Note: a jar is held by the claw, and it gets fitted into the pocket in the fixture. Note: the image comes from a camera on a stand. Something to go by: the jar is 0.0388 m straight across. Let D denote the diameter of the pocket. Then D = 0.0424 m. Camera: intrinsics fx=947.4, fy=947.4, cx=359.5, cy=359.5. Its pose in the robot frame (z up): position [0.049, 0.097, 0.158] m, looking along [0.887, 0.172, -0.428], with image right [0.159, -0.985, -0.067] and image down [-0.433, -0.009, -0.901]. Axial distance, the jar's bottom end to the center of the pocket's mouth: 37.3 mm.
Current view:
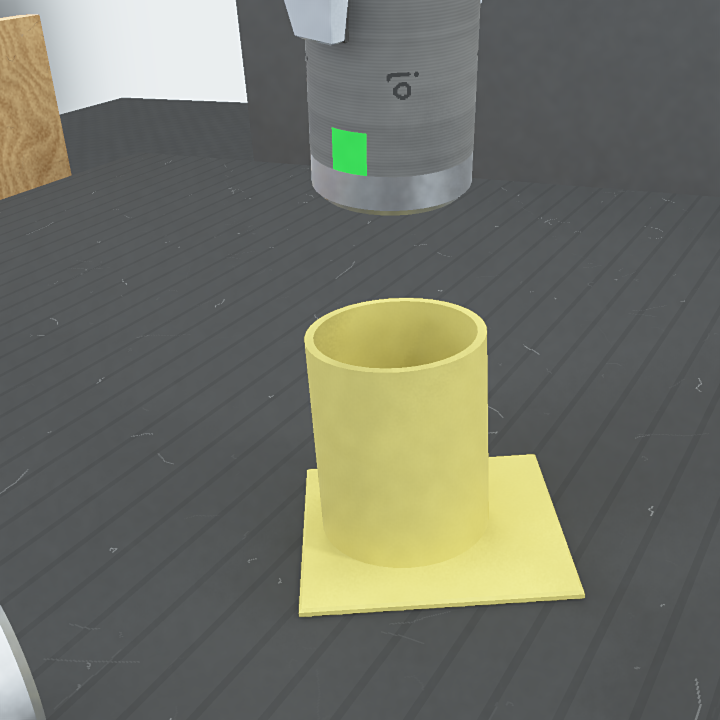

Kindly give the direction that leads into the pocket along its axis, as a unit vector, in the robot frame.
[0.00, 0.00, -1.00]
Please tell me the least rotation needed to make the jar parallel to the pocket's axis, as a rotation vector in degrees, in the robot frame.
[-4, 7, 0]
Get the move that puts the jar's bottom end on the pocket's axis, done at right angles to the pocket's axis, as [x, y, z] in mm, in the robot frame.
[-3.6, 0.6, 0.0]
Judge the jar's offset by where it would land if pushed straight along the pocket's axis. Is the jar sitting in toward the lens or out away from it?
out
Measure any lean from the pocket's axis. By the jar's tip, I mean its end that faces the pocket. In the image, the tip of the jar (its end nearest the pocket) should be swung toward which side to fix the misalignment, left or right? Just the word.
right
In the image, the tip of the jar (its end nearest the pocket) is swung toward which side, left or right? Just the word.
left
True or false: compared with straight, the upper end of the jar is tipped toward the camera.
True
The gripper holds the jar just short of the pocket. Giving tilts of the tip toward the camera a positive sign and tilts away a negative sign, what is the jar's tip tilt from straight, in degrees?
-7°
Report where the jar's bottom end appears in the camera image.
(391, 186)
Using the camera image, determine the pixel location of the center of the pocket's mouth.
(395, 332)
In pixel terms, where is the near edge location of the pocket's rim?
(396, 368)
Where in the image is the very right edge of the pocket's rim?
(477, 327)
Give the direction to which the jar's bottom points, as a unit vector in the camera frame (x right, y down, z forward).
[0.02, 0.84, 0.54]
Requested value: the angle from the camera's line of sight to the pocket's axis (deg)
66°
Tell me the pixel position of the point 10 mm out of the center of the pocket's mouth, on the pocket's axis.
(393, 296)
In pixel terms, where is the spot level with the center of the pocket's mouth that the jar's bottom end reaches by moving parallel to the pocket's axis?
(399, 326)
